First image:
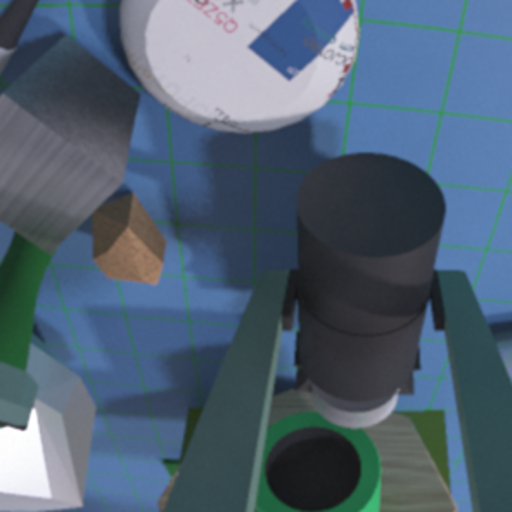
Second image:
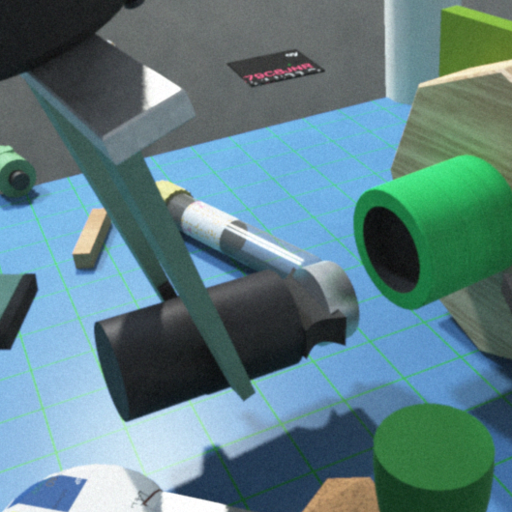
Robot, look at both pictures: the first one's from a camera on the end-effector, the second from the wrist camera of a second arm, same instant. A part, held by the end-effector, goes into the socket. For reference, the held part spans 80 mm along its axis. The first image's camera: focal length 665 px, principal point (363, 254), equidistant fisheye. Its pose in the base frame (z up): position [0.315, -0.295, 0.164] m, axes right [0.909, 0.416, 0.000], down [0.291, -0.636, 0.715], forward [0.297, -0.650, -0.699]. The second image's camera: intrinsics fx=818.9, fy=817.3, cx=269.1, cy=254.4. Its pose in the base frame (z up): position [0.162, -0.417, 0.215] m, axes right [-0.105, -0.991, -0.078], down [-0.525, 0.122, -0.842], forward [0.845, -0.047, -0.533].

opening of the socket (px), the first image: (312, 468)
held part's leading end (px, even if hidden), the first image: (353, 390)
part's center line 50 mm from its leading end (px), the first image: (363, 288)
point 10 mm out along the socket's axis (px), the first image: (310, 453)
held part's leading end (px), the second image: (338, 298)
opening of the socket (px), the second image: (390, 250)
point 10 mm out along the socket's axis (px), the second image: (364, 260)
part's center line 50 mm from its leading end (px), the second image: (202, 342)
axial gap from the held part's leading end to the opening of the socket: 12 mm
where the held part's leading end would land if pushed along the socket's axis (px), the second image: (367, 286)
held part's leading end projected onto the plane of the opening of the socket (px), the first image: (354, 410)

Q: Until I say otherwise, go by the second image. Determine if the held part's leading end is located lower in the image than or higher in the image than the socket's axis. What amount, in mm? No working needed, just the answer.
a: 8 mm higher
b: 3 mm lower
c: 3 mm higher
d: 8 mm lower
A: d

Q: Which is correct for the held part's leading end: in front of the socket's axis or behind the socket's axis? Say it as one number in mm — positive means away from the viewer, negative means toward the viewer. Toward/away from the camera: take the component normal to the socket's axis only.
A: 23

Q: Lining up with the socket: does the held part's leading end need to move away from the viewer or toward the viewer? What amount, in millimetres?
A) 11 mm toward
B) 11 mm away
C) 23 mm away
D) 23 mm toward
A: D

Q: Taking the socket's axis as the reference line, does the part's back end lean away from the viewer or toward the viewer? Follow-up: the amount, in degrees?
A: away, 1 degree

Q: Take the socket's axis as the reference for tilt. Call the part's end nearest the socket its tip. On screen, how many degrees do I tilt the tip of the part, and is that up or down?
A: 5°, up

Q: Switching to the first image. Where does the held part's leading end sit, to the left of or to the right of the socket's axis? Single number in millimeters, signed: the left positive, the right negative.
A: -14

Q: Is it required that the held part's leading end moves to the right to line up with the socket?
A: no
